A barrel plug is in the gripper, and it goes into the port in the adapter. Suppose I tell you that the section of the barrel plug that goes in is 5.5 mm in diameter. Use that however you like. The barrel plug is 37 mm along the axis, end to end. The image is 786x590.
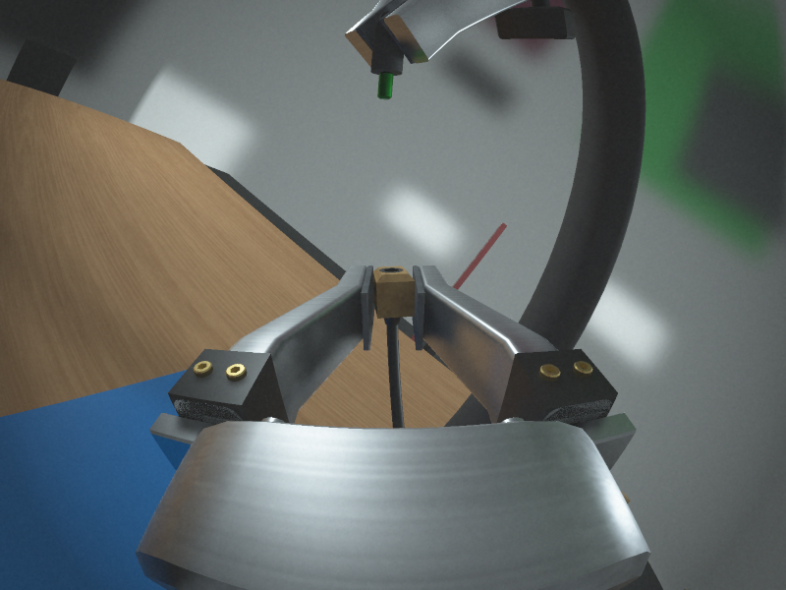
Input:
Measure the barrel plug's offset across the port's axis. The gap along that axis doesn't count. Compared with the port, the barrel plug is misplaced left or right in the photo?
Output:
Left
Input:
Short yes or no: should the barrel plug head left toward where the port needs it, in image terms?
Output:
No
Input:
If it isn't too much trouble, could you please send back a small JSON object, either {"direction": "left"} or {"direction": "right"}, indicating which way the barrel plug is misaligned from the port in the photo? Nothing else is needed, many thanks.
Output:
{"direction": "left"}
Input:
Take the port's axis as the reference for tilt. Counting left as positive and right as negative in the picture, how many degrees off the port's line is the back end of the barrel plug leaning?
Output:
-5°
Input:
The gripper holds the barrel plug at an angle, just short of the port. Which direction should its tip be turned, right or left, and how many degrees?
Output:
Right, 5 degrees
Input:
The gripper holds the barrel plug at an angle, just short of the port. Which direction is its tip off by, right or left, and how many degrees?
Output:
Left, 5 degrees
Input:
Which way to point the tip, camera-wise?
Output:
Toward the camera.
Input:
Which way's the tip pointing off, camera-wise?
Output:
Away from the camera.
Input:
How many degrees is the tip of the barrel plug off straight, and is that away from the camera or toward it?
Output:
12°, away from the camera
